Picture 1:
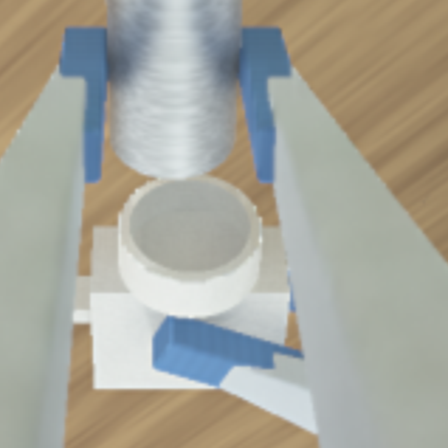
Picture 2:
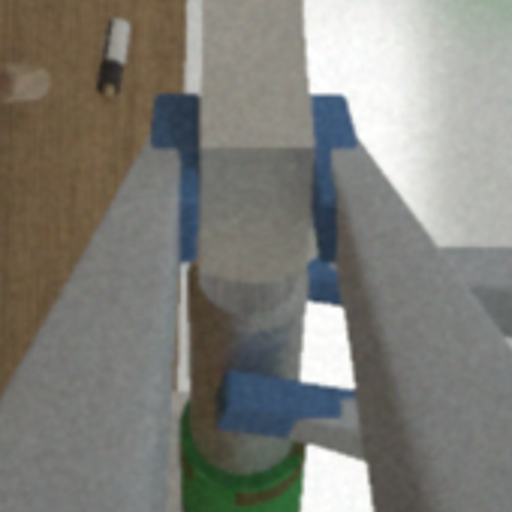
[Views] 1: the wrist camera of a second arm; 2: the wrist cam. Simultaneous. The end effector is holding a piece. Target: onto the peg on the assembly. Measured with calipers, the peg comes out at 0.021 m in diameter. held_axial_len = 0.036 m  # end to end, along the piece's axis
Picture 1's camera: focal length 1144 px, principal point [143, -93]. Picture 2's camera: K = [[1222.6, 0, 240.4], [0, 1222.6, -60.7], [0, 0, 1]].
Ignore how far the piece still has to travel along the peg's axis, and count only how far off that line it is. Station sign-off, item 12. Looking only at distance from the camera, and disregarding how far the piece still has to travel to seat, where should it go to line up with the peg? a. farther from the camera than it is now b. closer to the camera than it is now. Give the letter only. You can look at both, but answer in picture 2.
a
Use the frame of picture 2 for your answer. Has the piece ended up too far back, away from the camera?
No
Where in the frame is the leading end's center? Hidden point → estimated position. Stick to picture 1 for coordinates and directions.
[189, 224]
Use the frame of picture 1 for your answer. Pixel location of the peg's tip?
[171, 142]
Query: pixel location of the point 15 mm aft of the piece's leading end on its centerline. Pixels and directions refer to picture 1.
[188, 281]
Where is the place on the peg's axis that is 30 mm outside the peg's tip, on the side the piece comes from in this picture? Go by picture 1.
[169, 265]
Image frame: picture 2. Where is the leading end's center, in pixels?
[250, 215]
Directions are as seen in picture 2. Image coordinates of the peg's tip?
[247, 271]
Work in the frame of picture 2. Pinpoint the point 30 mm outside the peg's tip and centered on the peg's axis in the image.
[250, 154]
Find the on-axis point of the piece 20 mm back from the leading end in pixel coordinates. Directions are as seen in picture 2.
[252, 130]
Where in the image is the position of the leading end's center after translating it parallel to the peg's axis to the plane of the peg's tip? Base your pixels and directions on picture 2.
[248, 288]
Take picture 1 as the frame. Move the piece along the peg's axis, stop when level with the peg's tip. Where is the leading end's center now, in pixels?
[192, 142]
